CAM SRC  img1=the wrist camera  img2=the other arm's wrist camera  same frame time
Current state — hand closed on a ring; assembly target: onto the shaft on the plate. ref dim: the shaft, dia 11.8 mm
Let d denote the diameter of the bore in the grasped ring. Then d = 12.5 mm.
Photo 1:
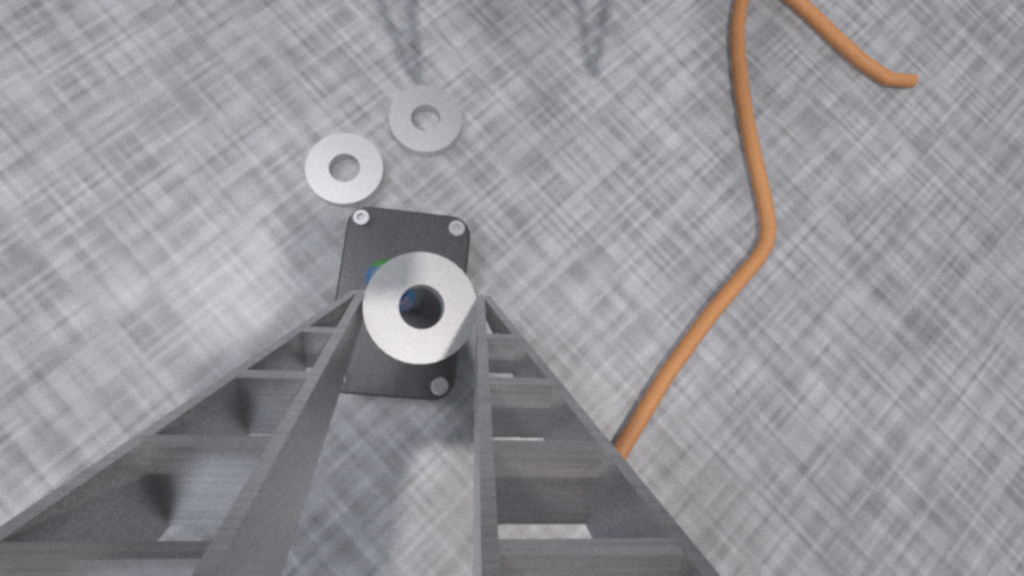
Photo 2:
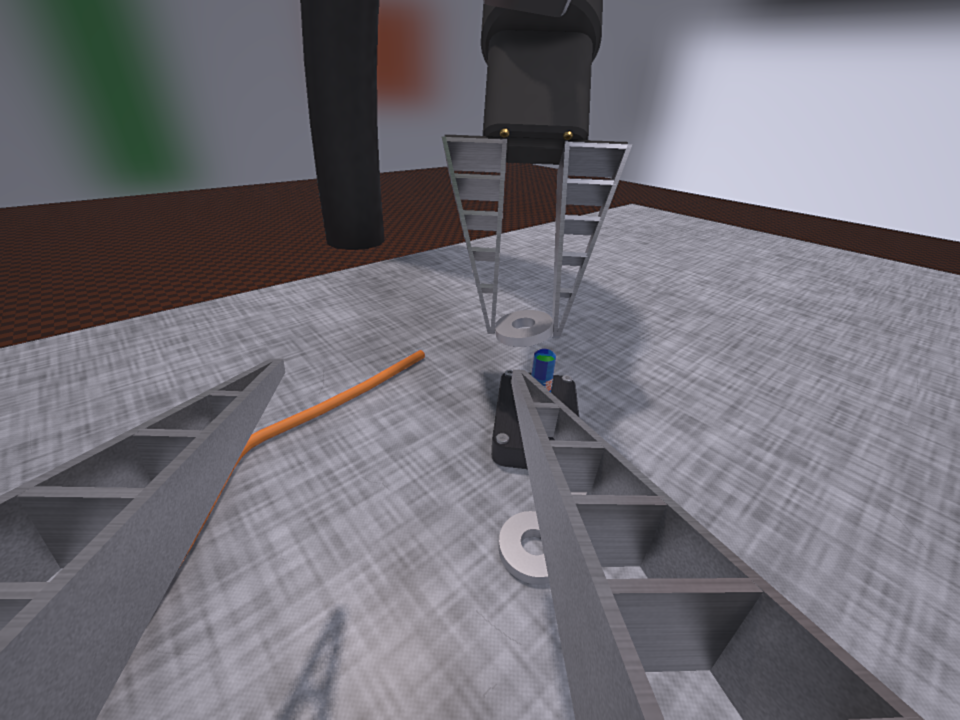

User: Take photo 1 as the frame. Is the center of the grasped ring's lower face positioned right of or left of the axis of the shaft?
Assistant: Right

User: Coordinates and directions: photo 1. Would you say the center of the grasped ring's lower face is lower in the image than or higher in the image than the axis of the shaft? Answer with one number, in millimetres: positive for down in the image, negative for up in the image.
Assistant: 10

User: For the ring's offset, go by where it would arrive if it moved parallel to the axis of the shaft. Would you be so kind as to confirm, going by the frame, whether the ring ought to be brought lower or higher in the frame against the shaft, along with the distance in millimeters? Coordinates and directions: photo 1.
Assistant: Higher, 10 mm

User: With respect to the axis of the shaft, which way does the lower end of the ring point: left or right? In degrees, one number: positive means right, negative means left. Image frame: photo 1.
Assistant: -11

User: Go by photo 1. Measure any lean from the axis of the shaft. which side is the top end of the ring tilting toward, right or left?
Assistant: right

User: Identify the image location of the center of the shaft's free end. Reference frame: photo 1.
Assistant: (384, 277)

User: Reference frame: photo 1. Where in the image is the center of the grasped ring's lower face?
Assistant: (419, 309)

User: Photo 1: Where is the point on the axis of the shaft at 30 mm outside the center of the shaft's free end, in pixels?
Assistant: (365, 251)

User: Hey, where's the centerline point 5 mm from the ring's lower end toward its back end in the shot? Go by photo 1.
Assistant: (421, 307)

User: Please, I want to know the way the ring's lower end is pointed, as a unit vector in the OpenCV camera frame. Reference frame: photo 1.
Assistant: [-0.29, 0.17, 0.94]

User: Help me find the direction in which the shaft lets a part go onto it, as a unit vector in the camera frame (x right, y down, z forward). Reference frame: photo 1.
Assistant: [-0.11, 0.18, 0.98]

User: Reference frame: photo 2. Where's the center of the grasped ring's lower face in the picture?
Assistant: (524, 332)

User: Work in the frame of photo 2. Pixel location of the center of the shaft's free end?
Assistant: (545, 352)

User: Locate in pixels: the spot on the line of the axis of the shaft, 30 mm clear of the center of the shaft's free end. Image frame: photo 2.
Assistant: (552, 300)

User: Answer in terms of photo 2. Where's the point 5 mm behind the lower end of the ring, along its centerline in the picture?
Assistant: (523, 324)

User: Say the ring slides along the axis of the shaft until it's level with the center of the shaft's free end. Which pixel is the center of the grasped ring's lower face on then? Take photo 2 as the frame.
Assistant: (523, 341)

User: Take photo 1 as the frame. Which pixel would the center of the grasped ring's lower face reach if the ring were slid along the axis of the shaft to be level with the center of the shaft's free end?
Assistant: (421, 312)
